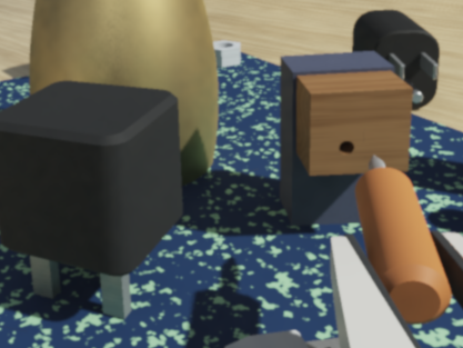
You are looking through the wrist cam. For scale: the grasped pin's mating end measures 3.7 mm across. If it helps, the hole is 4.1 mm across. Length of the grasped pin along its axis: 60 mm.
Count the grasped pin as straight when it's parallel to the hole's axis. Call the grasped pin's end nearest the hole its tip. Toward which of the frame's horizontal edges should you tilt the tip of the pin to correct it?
Toward the bottom edge
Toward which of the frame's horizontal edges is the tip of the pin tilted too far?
Toward the top edge
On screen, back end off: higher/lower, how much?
Lower, 2°
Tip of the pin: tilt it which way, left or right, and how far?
12° to the left
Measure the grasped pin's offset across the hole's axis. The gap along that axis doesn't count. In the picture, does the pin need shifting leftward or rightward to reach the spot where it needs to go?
It needs shifting leftward.
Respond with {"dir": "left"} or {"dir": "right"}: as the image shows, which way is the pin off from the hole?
{"dir": "right"}
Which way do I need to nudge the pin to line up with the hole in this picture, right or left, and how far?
Left, 1.2 mm
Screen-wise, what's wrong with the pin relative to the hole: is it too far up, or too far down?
It's too far up on the screen.
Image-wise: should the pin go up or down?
Down
